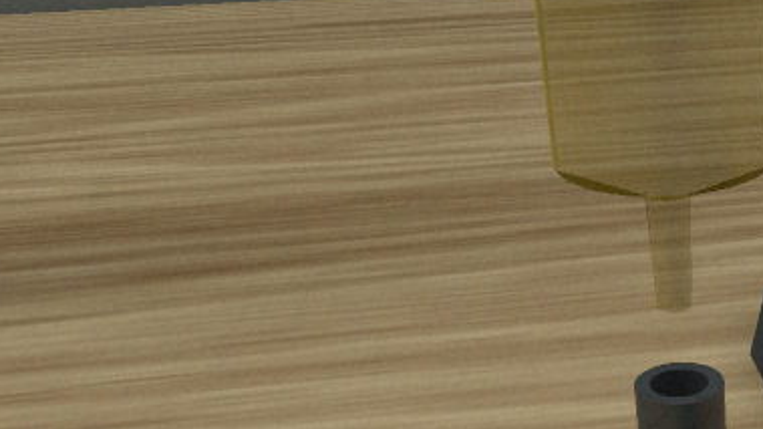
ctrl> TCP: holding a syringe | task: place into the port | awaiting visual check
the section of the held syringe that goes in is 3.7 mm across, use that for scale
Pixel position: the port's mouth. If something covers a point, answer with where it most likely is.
(679, 382)
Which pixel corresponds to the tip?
(674, 305)
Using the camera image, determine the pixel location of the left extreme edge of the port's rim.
(649, 384)
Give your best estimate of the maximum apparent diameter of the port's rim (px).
59 px
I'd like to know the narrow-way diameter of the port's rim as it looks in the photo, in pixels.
28 px
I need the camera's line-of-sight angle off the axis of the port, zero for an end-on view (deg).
62°
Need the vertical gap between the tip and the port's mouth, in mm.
7.4 mm
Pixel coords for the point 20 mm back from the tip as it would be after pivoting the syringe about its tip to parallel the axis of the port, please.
(659, 67)
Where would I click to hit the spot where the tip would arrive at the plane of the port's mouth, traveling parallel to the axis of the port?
(679, 382)
